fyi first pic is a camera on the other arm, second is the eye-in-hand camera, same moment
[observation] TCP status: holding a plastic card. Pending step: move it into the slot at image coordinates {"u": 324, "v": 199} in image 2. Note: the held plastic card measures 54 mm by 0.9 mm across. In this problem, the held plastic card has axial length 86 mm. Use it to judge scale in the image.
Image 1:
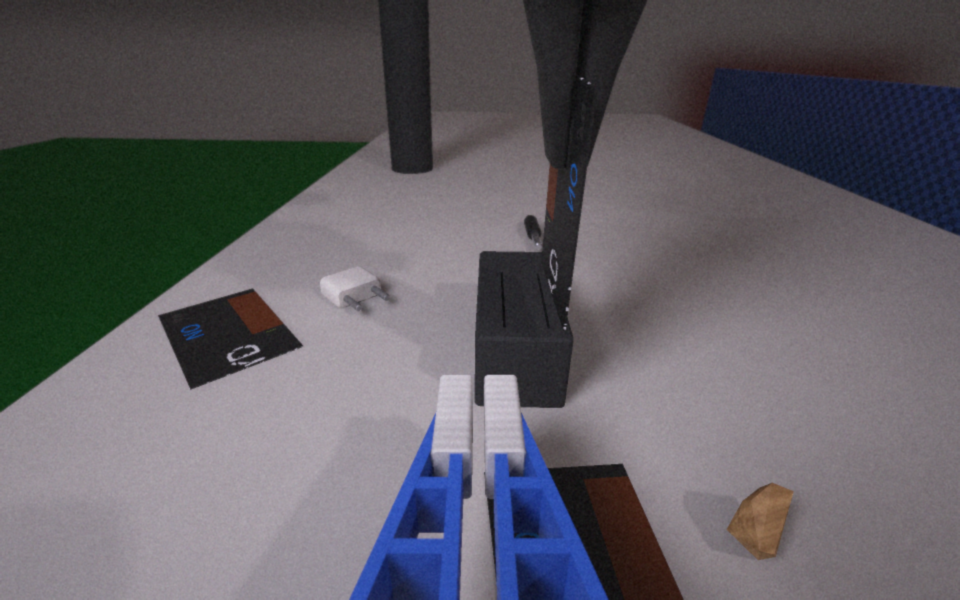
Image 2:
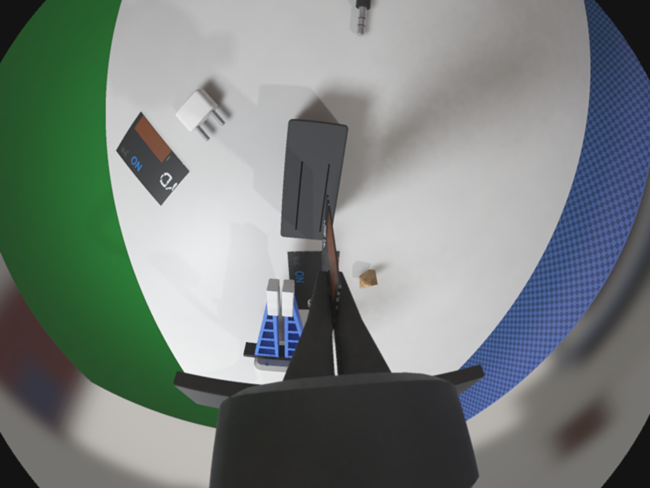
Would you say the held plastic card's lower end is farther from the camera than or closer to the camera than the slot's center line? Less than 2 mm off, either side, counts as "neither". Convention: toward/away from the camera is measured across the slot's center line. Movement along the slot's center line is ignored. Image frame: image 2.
Farther
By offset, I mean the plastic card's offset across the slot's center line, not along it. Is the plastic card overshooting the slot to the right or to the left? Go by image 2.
left
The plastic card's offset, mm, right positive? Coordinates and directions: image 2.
-3.1 mm
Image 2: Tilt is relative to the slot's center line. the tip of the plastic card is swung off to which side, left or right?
right
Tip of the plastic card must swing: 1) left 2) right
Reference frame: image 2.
1
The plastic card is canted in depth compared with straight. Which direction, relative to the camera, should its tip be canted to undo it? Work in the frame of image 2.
Away from the camera
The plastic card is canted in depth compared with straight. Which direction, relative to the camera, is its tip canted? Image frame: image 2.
Toward the camera
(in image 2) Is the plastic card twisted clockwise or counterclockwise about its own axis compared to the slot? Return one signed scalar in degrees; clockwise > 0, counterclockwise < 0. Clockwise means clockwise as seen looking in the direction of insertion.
-3.7
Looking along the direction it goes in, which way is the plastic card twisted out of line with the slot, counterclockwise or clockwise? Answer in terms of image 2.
It's twisted 3.7° counterclockwise out of line.
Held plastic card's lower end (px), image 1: (551, 293)
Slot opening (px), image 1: (542, 297)
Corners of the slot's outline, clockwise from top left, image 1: (536, 273), (538, 273), (550, 327), (547, 327)
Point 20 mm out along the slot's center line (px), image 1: (545, 259)
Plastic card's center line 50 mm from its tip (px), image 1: (563, 180)
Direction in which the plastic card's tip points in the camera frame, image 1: [0.00, 0.83, 0.55]
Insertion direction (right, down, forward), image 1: [-0.01, 0.88, 0.48]
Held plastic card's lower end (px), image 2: (324, 226)
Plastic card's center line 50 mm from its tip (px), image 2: (328, 273)
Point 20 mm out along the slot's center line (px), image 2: (326, 209)
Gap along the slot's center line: 11.5 mm
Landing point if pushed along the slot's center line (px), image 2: (323, 220)
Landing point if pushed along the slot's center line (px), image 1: (549, 315)
